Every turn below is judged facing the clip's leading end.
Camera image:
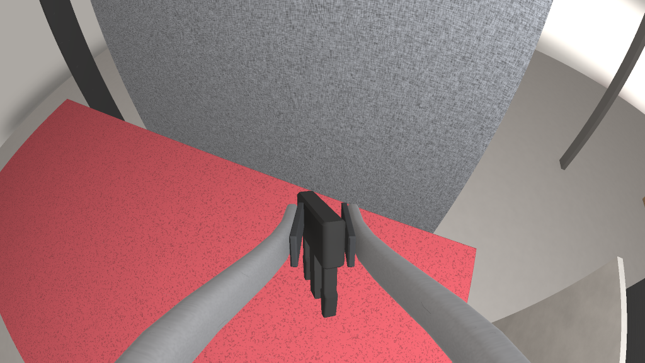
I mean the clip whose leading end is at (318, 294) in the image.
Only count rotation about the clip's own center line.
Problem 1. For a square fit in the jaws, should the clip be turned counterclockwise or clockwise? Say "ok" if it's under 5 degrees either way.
counterclockwise

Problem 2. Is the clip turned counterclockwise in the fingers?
no
